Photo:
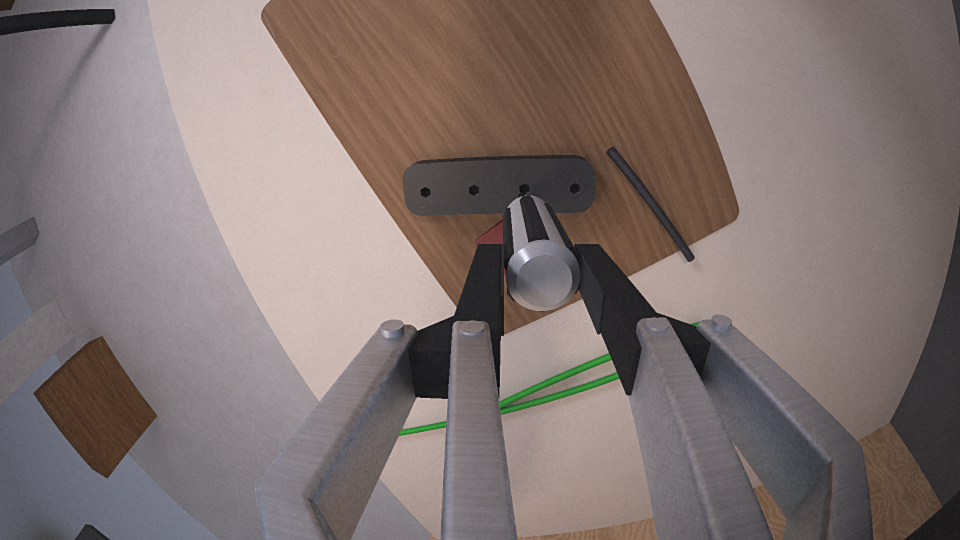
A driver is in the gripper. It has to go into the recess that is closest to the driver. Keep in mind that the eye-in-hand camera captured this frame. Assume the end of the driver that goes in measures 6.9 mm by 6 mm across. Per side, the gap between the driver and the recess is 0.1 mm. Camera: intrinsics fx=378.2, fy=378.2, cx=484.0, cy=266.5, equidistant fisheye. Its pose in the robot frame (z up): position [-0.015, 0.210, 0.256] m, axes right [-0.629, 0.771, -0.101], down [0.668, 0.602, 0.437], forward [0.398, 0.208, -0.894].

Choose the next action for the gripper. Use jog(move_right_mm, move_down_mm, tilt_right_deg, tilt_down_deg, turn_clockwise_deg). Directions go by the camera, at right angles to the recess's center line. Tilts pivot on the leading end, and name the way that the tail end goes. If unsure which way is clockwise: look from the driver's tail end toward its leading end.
jog(1.1, -2.2, -3, 5, -2)

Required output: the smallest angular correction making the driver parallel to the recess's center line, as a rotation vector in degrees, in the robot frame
[-1, 6, 0]

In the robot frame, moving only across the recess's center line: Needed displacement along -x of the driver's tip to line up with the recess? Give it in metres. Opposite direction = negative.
0.0024

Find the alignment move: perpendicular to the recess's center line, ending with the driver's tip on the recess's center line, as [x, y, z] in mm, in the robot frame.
[-2.4, -0.5, 0.0]
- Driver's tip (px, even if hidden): [522, 197]
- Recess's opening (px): [524, 189]
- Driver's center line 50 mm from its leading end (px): [527, 216]
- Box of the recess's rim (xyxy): [519, 184, 529, 194]
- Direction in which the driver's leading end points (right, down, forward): [0.05, -0.36, 0.93]
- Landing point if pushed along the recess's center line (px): [522, 192]
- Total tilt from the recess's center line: 5.7°
